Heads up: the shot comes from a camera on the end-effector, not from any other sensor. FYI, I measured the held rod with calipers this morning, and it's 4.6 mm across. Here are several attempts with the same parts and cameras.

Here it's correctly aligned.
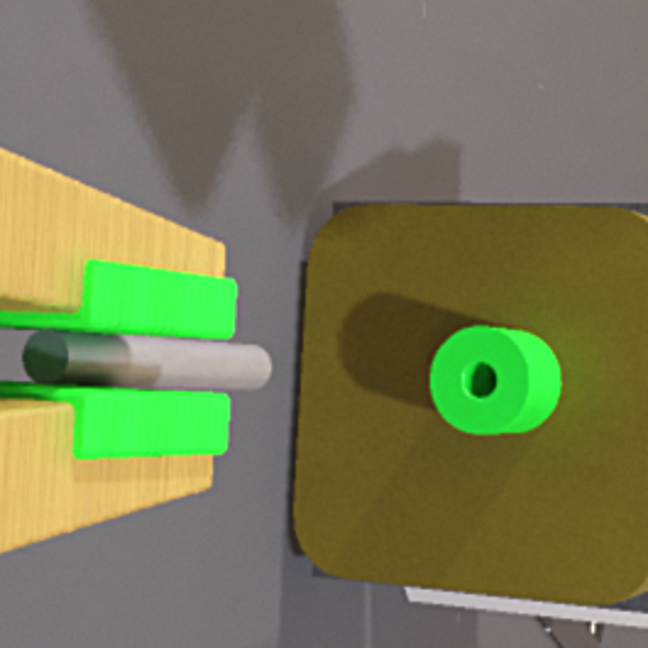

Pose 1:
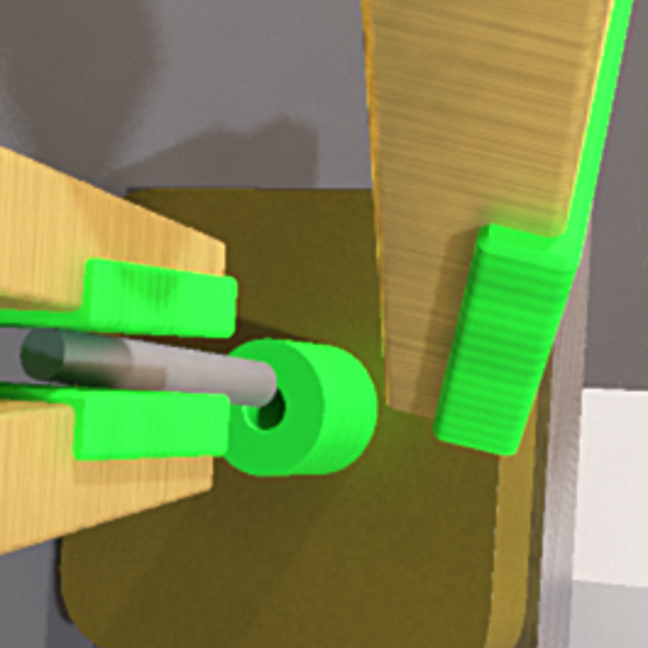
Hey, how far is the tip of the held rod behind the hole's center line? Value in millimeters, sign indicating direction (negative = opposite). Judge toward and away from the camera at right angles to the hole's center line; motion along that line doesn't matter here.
-3.3
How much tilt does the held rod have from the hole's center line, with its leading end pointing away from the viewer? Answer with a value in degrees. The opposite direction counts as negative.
-1
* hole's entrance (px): [264, 407]
